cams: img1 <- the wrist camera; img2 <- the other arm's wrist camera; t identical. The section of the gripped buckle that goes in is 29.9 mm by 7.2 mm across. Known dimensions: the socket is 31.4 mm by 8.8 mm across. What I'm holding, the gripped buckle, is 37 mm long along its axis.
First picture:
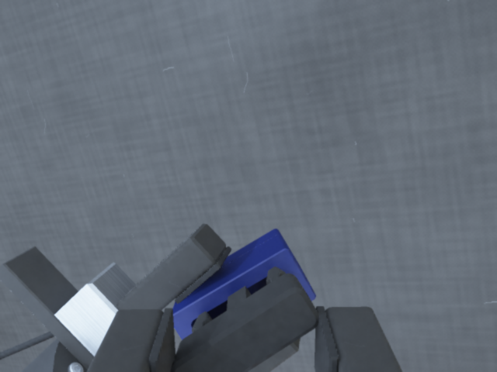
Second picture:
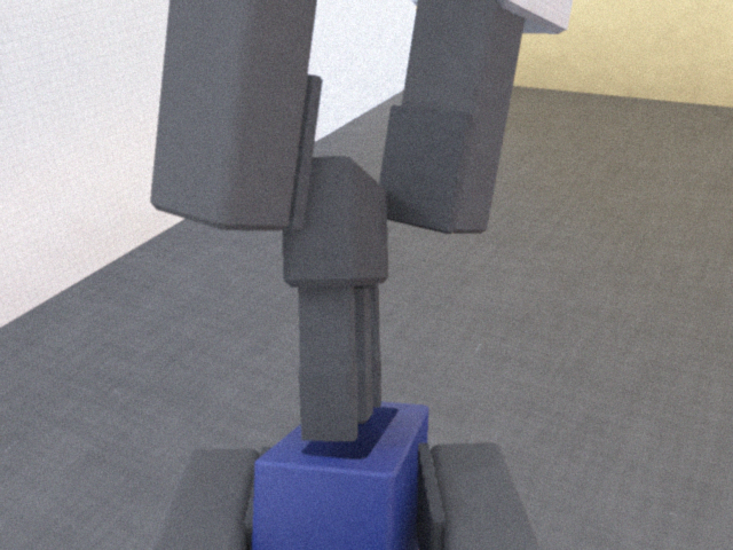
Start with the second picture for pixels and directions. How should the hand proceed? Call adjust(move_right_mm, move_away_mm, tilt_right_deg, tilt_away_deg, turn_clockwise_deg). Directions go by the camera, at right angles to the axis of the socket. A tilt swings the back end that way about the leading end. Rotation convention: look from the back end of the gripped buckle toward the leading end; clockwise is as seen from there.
adjust(1.6, -1.6, 3, -2, 2)
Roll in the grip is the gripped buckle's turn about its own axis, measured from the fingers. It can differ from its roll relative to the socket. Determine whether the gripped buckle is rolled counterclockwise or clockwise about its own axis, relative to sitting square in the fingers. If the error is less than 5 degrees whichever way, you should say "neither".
counterclockwise
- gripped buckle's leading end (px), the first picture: x=243, y=301
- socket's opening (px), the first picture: x=242, y=307
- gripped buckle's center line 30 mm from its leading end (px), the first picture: x=244, y=336
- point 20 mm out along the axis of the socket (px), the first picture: x=244, y=335
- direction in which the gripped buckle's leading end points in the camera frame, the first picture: [-0.02, -0.02, 1.00]
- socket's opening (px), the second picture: x=356, y=428
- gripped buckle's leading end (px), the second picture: x=346, y=420
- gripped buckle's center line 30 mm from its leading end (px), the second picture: x=341, y=220
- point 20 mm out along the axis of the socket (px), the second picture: x=361, y=293
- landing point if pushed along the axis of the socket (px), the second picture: x=345, y=425
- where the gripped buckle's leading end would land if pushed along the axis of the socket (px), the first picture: x=243, y=300
